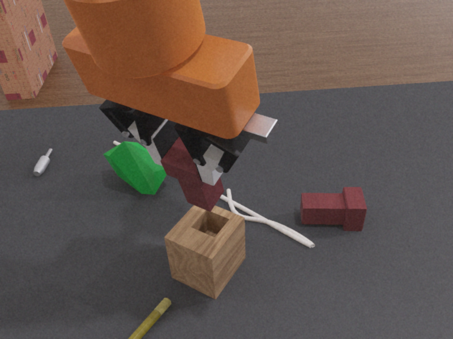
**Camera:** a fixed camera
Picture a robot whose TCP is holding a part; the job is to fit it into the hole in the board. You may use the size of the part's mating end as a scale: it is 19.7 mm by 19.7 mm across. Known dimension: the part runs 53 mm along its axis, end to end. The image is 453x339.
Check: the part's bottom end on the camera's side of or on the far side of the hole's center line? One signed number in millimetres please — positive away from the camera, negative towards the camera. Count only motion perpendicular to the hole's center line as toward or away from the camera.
-0.2

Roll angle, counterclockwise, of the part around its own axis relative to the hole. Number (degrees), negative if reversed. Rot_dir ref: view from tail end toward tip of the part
0

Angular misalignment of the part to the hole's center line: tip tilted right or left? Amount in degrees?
8° right

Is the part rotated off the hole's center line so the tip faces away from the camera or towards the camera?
Away

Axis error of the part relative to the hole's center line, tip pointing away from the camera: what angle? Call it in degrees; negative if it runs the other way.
12

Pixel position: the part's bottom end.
(206, 196)

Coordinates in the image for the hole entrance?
(210, 223)

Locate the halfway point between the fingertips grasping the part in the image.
(192, 160)

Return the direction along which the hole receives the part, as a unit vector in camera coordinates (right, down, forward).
[0.04, 0.77, 0.64]

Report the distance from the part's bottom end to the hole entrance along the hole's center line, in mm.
28.0

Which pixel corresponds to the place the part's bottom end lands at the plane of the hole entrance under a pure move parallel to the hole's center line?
(208, 223)
